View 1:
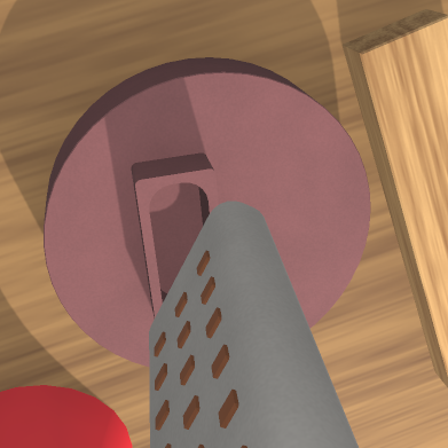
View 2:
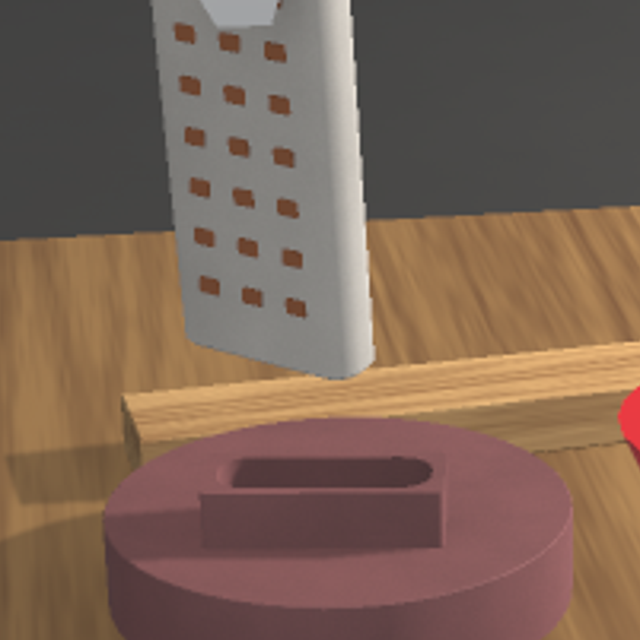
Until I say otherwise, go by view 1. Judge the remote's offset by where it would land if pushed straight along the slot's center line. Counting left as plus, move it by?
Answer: 3 mm
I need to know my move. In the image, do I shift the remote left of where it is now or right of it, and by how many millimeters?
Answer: Left of it, 3 mm
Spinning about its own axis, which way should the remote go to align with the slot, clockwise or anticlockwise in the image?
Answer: It should go anticlockwise.
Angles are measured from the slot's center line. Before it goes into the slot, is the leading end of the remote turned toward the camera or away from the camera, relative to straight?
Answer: away
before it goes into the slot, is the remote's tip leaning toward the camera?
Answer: no
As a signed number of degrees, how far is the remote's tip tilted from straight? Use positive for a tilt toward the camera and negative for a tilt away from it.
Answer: -3°
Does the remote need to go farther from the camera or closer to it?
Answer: Farther from the camera, by 9 mm.
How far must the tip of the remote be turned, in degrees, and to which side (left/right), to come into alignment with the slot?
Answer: 5 degrees, left
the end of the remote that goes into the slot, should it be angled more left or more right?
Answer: left
